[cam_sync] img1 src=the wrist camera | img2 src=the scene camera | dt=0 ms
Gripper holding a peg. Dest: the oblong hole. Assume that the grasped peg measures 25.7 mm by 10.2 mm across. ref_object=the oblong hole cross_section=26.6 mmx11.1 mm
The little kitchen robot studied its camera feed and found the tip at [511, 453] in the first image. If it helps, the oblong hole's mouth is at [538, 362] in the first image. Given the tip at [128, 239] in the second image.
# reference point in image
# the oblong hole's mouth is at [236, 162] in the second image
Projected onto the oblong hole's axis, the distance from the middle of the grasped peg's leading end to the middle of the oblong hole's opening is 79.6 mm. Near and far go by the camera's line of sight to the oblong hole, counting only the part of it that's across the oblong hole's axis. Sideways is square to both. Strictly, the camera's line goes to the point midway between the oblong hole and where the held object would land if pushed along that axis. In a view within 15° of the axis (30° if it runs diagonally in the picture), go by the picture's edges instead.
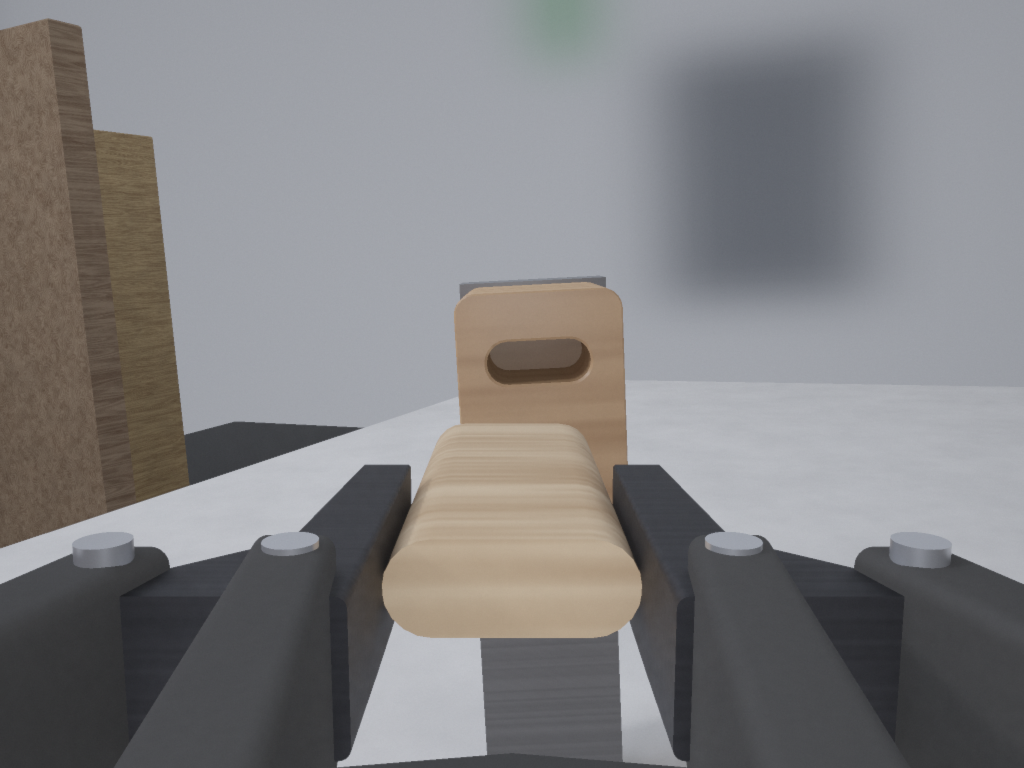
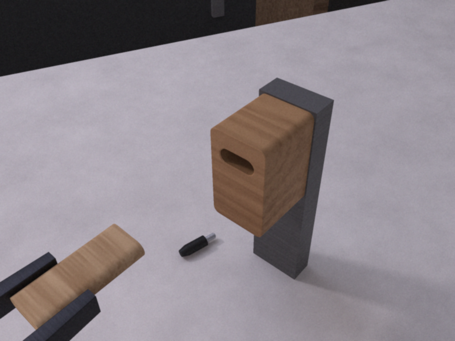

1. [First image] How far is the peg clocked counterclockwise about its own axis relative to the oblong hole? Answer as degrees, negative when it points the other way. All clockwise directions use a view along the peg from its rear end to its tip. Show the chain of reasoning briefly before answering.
Across its tip, its midline runs from [435, 453] to [588, 453]
Matched to the oblong hole, that would run from [435, 457] to [588, 450]
So it's rolled about 3° clockwise
Answer: -3

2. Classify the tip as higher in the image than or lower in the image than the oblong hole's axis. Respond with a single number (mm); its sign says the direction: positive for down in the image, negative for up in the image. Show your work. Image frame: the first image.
Tip at [511, 453], oblong hole at [538, 362]
Gap along the axis ≈ 79.6 mm
Pushed straight in, it lands at [511, 384]
Its miss has a component of 22.5 px down in the image
Scale that way ≈ 3.88 px/mm
Offset = 22.5 / 3.88 = 5.8 mm
Answer: 5.8

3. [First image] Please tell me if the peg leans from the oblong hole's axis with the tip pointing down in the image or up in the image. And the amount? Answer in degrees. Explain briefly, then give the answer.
Tip at [511, 453]
50 mm back along its center line: [511, 555]
If it were straight, that would be at [511, 555]
The difference has a component of 0.0 px down in the image
At about 8.77 px/mm, that's 0.0 / 8.77 = 0.0 mm
Its rear end leans asin(0.0 / 50) = 0° that way
Answer: 0 deg

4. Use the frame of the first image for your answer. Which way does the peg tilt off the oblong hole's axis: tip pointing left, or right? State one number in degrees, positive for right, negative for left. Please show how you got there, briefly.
Tip at [511, 453]
50 mm back along its center line: [511, 555]
If it were straight, that would be at [511, 555]
The difference has a component of 0.0 px left
At about 9.12 px/mm, that's 0.0 / 9.12 = 0.0 mm
Its rear end leans asin(0.0 / 50) = 0° that way
Answer: 0

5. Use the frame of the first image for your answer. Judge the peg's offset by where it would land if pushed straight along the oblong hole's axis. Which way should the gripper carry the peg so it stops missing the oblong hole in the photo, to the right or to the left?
It should carry it to the right.

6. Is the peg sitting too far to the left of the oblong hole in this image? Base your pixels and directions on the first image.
Yes
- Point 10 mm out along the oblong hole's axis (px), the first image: [540, 367]
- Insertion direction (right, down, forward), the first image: [0.00, -0.14, 0.99]
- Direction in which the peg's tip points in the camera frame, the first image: [0.00, -0.14, 0.99]
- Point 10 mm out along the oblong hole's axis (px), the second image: [225, 170]
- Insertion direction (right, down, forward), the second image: [0.65, -0.50, 0.56]
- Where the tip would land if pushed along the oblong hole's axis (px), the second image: [227, 164]

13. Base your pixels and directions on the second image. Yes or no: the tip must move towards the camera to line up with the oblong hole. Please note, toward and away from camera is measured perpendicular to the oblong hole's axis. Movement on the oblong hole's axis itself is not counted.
Yes
